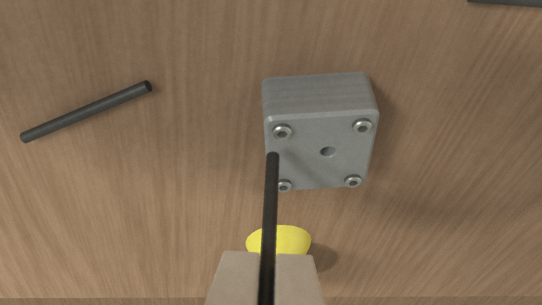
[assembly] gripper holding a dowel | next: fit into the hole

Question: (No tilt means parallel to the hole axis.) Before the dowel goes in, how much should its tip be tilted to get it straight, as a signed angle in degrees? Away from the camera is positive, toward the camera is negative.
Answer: -4°
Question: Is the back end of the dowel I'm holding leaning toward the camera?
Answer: Yes.
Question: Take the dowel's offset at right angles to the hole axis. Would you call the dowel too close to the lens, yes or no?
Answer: Yes
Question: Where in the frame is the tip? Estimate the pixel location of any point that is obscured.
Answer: (272, 156)
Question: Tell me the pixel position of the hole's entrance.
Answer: (327, 152)
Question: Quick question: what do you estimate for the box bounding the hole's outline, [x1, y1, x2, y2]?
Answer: [320, 147, 335, 157]
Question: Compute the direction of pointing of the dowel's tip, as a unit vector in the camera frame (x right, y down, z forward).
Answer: [0.04, -0.72, 0.69]
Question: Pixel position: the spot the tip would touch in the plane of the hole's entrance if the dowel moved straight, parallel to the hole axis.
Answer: (271, 141)
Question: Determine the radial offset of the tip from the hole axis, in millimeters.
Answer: 19.9 mm
